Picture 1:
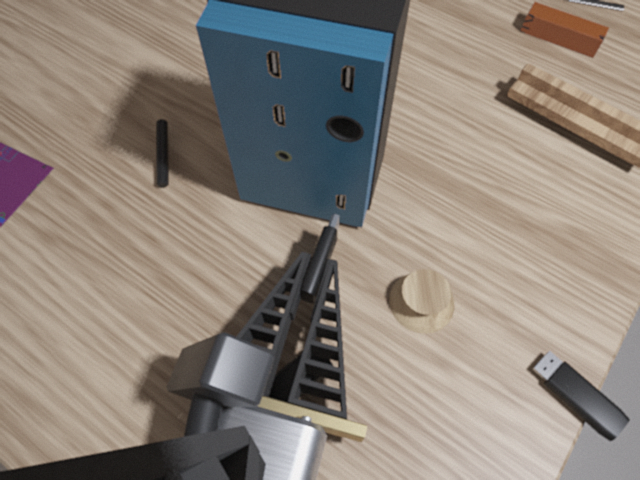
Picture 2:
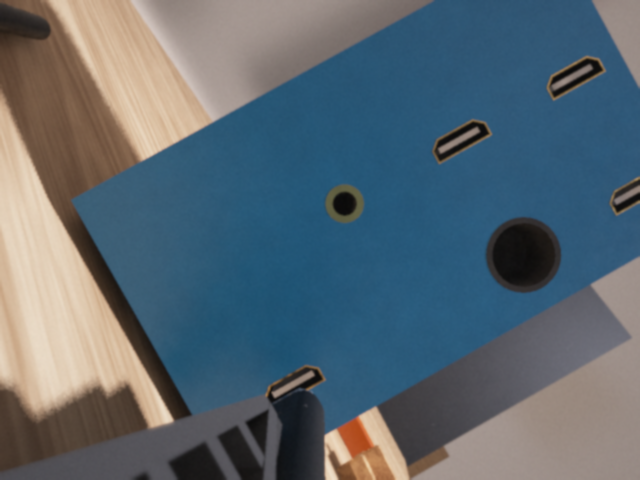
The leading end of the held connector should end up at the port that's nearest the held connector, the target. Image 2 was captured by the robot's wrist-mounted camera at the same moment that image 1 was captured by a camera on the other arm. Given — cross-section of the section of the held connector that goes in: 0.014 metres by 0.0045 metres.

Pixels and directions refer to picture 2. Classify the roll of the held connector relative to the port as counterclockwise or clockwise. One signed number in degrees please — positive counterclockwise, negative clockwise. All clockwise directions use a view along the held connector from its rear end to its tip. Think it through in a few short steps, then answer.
Across its tip, its midline runs from [256, 424] to [312, 392]
Matched to the port, that would run from [256, 424] to [312, 392]
So it's rolled about 0°
Final answer: 0
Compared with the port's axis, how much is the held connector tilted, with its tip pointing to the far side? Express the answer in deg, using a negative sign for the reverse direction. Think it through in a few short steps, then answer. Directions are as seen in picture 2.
Tip at [284, 408]
10 mm back along its center line: [279, 426]
If it were straight, that would be at [281, 429]
The difference has a component of 2.3 px to the near side
At about 5.19 px/mm, that's 2.3 / 5.19 = 0.4 mm
Its rear end leans asin(0.4 / 10) = 2° that way, so its tip points to the far side
Final answer: 2
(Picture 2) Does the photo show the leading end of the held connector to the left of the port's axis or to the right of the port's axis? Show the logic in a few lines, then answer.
Tip at [284, 408], port at [293, 385]
Gap along the axis ≈ 11.9 mm
Pushed straight in, it lands at [287, 388]
Its miss has a component of 5.3 px left
Scale that way ≈ 4.08 px/mm
Offset = 5.3 / 4.08 = 1.3 mm
Final answer: Left
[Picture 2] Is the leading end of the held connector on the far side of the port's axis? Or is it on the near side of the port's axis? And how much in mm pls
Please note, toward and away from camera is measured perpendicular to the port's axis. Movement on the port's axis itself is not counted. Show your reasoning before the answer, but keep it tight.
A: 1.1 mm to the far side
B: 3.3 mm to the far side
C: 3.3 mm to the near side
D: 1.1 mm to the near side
Picture 2: tip at [284, 408], port at [293, 385]
Picture 1: tip at [335, 220], port at [340, 201]
Let g be the gap along the axis, d the offset away from picture 2's camera, and s the offset to the right in picture 2
s ≈ -1.3 mm
In picture 2 it looks 4.9 mm out along the axis: 0.33 g + 0.94 d + 0.02 s = 4.9
In picture 1 it looks 11.1 mm out along the axis: 0.86 g + 0.25 d - 0.45 s = 11.1
Solving: g = 11.9 mm, d = 1.1 mm
Final answer: A
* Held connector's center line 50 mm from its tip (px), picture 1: [307, 296]
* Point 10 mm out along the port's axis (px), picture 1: [336, 215]
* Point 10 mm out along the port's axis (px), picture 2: [291, 401]
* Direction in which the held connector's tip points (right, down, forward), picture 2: [0.00, 0.05, 1.00]
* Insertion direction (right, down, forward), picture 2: [-0.02, 0.00, 1.00]
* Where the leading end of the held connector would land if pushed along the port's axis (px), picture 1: [340, 203]
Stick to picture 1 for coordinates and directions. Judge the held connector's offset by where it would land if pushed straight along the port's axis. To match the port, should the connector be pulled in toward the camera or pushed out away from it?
Pulled in
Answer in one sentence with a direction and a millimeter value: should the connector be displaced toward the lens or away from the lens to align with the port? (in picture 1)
It should be displaced 1.6 mm toward the lens.
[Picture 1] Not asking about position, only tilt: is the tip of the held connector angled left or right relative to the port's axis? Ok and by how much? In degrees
Right, 3°
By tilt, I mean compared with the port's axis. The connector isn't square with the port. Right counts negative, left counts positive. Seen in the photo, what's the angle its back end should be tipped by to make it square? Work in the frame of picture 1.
-3°
